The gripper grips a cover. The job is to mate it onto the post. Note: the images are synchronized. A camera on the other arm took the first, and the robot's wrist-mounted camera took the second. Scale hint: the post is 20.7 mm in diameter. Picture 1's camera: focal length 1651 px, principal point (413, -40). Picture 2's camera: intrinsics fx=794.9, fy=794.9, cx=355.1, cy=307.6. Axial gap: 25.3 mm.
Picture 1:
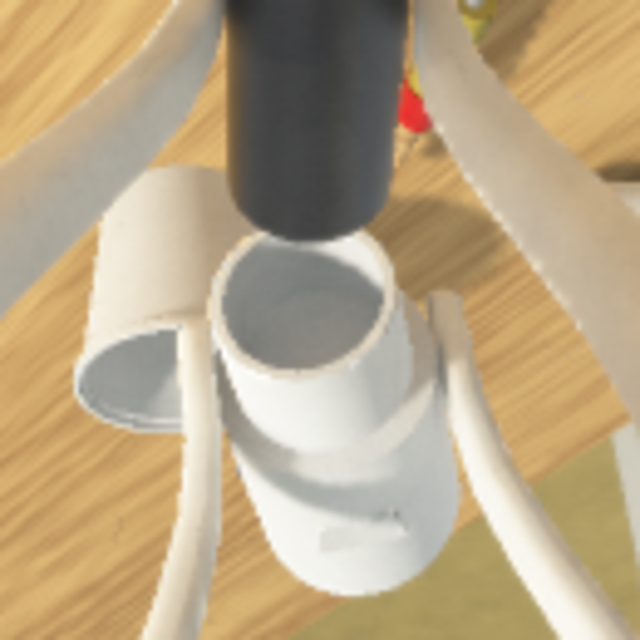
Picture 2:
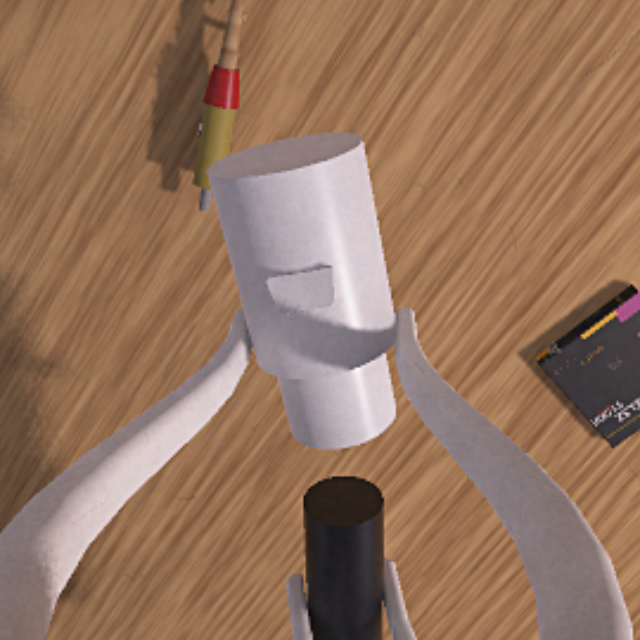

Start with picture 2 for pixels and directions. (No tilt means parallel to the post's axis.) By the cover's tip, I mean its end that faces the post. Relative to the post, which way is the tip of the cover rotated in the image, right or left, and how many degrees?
Right, 10 degrees
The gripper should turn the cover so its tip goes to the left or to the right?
So the tip goes to the left.
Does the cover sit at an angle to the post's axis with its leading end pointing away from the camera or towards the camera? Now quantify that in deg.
1 degree towards
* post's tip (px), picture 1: (310, 174)
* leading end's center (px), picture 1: (303, 295)
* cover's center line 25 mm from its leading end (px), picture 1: (327, 381)
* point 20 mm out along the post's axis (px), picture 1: (305, 262)
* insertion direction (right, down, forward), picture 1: [0.07, -0.69, -0.72]
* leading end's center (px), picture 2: (343, 418)
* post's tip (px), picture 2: (343, 500)
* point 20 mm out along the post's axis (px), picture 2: (342, 433)
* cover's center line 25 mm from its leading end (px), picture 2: (322, 326)
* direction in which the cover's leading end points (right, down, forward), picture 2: [0.18, 0.90, 0.39]
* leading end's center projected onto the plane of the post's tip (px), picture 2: (344, 504)
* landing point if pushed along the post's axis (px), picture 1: (308, 186)
